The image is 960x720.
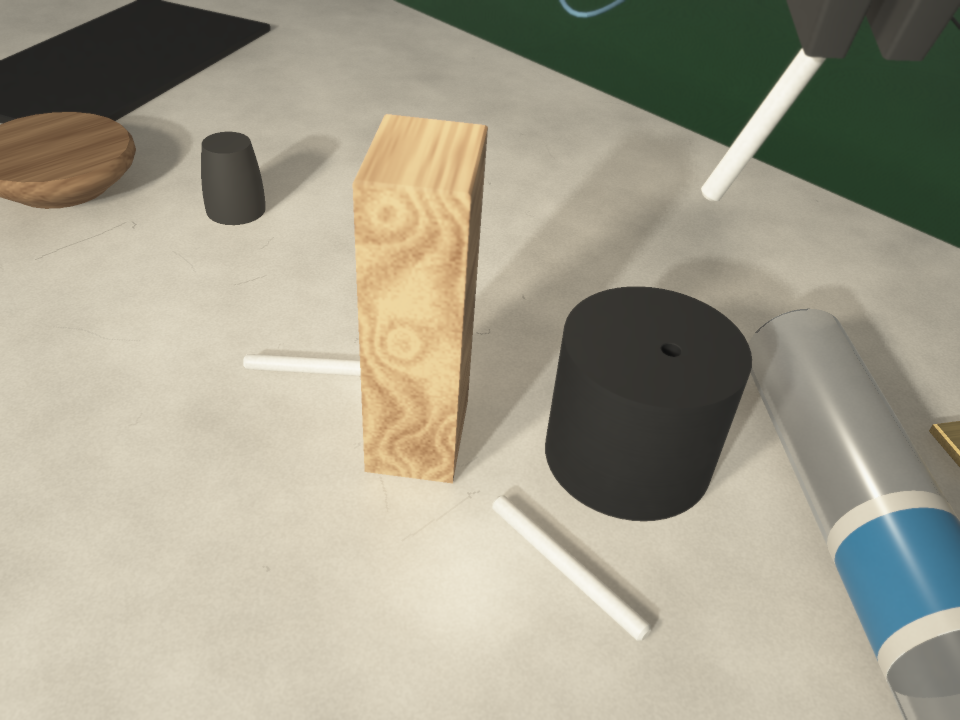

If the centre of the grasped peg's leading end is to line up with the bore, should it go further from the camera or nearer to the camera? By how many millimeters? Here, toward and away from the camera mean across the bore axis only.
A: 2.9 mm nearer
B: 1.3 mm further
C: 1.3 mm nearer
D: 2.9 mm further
B
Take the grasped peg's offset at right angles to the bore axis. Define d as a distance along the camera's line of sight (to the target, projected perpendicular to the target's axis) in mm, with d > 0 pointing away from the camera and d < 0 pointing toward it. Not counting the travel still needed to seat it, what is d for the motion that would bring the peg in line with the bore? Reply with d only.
1.3
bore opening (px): (671, 349)
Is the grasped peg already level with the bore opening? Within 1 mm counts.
no
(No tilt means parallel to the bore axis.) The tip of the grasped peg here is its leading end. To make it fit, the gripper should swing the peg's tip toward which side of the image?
Right
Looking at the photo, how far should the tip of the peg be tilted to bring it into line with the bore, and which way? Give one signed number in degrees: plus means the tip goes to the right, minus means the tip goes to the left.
20°
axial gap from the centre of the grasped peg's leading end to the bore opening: 41.9 mm
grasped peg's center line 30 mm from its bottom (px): (803, 67)
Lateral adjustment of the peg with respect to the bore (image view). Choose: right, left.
Right
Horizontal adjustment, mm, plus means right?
1.1 mm
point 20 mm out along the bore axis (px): (690, 281)
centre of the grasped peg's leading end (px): (708, 196)
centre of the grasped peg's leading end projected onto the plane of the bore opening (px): (666, 351)
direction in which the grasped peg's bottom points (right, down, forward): [-0.42, 0.68, 0.61]
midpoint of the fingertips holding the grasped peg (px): (850, 21)
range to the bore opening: 20.5 cm
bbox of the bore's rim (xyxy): [661, 343, 681, 356]
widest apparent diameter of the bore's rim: 20 px
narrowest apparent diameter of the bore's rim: 12 px
